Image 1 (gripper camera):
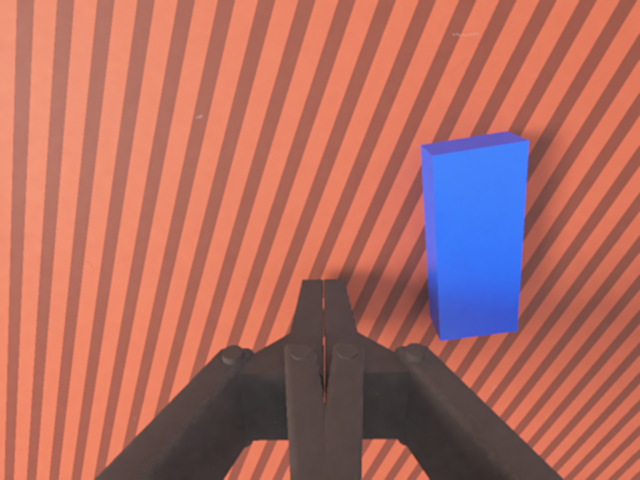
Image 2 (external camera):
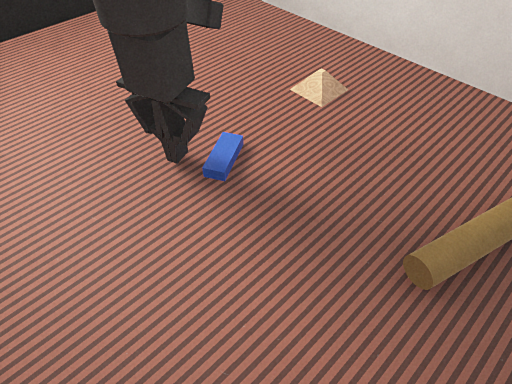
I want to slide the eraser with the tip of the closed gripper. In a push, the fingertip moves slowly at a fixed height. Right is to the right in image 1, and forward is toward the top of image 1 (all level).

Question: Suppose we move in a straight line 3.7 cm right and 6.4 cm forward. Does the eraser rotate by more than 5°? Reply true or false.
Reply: true

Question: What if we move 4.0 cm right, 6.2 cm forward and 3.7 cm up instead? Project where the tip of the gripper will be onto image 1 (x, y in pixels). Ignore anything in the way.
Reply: (565, 127)

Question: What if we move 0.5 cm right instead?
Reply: (338, 307)

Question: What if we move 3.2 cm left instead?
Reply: (223, 307)

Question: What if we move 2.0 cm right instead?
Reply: (386, 307)
